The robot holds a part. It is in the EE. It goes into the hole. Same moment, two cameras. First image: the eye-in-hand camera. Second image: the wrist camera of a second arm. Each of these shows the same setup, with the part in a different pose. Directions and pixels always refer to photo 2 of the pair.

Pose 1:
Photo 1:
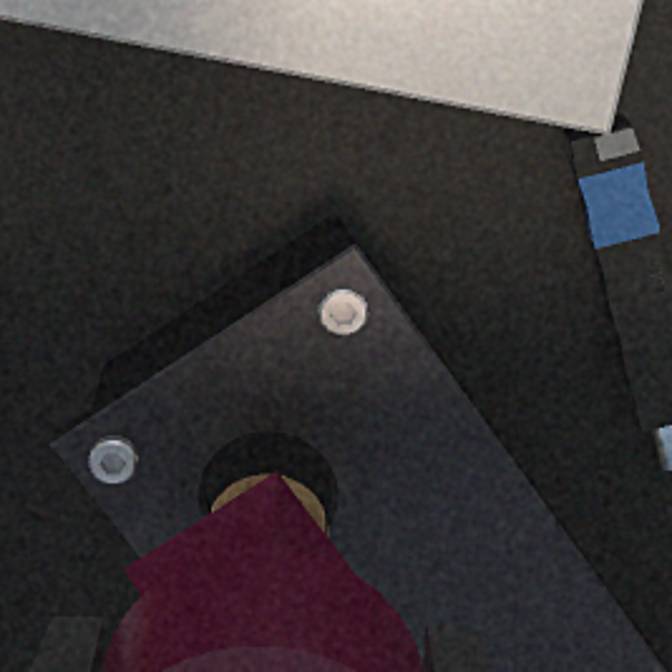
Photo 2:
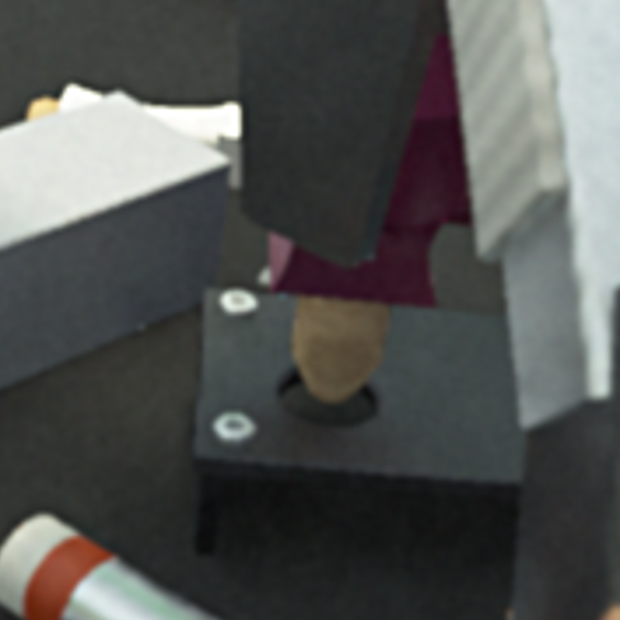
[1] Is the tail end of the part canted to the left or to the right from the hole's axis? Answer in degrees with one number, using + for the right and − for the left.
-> 0.0

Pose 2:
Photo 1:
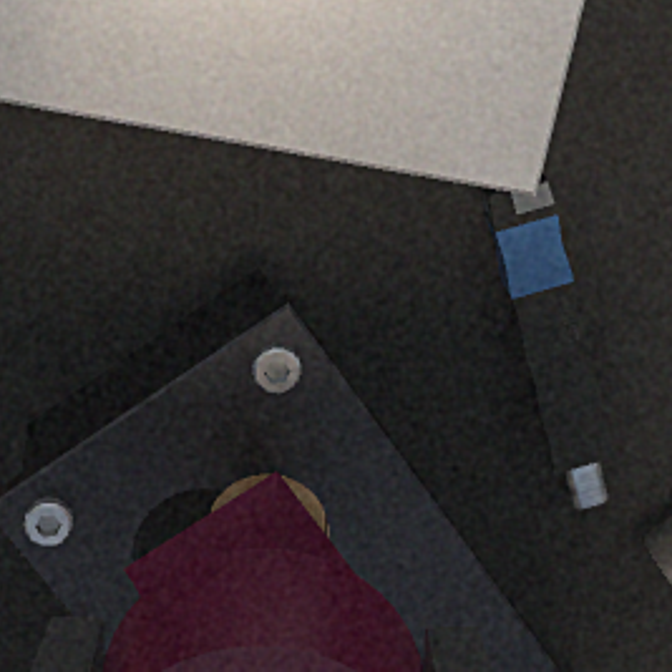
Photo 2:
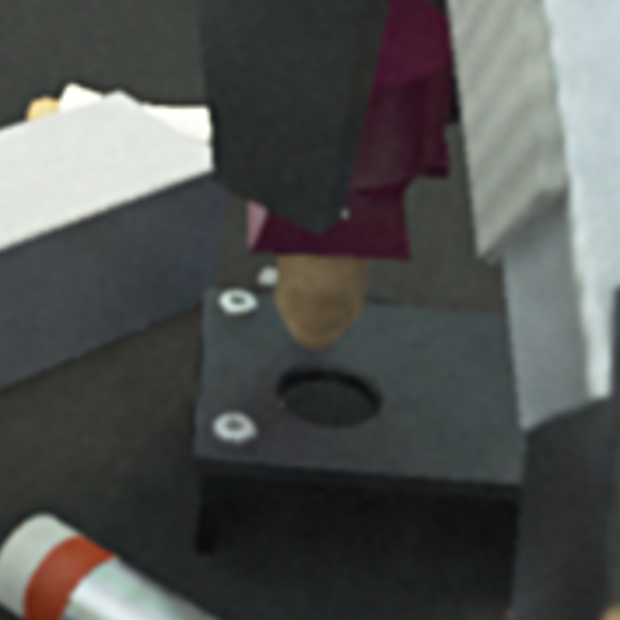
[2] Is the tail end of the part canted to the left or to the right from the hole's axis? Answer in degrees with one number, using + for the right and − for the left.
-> -2.3

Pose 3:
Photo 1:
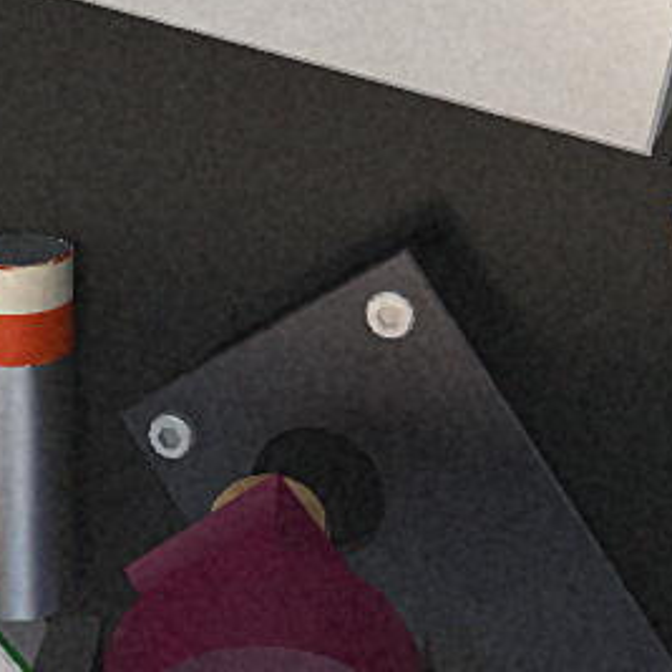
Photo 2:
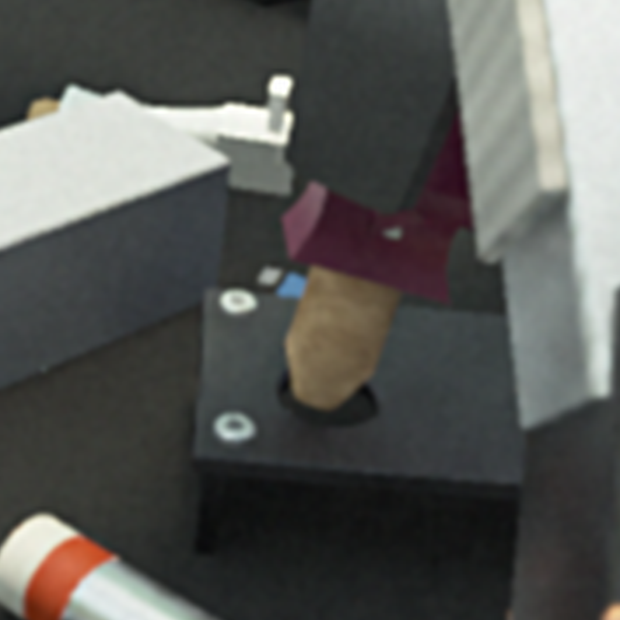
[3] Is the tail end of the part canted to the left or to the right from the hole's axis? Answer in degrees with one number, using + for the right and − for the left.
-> +9.2
